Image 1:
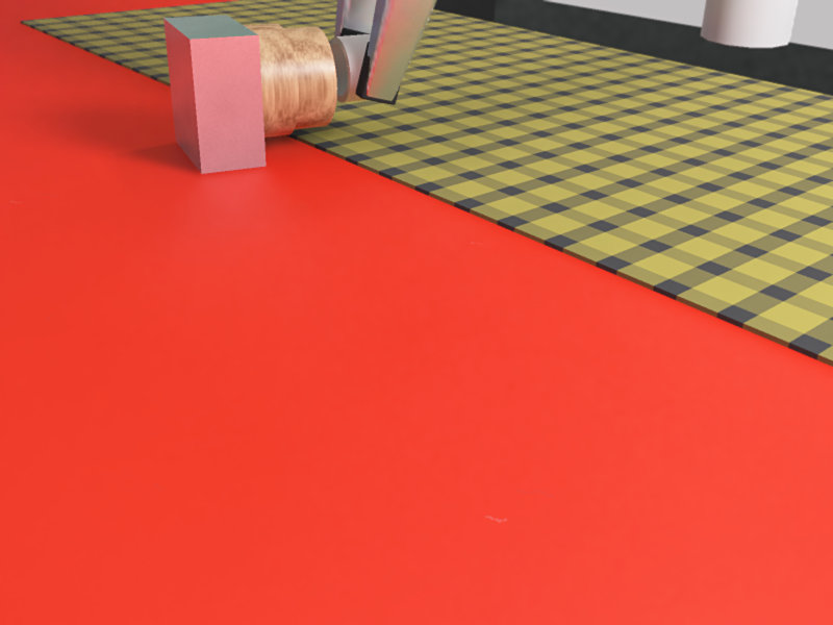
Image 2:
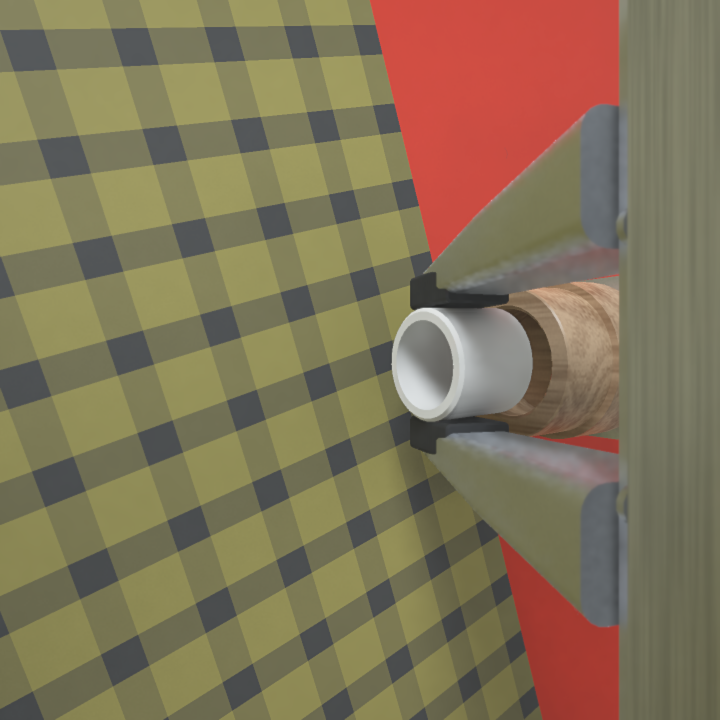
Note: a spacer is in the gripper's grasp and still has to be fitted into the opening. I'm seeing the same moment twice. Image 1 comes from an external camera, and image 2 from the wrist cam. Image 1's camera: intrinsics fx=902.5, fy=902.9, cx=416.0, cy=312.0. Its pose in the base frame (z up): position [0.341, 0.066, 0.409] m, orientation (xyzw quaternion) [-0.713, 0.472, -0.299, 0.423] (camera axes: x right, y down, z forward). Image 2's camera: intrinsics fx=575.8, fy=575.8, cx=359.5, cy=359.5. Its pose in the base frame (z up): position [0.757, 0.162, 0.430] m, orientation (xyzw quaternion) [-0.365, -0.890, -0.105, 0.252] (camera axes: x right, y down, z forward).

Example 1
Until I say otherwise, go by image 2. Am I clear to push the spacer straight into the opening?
No. Move the spacer 0.8 mm down in the image and 2.4 mm away from the camera. Then slide it straight in.
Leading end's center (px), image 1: [338, 70]
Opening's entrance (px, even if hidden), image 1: [320, 76]
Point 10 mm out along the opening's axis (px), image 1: [342, 75]
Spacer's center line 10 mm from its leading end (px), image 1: [360, 68]
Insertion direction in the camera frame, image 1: [-0.90, 0.18, -0.39]
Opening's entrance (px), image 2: [506, 362]
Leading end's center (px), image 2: [491, 360]
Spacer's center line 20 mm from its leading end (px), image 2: [430, 364]
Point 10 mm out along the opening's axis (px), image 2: [478, 364]
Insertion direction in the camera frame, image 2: [0.85, -0.04, 0.53]
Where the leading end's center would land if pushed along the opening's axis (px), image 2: [512, 359]
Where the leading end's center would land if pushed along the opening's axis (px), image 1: [320, 71]
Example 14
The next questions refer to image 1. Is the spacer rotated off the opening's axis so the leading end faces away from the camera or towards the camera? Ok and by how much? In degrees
Towards, 0.4 degrees
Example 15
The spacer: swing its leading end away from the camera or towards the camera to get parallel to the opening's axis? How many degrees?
Away, 0.4 degrees
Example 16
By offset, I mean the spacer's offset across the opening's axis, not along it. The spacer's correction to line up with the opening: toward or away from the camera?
Away
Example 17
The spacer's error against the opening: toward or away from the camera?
Toward
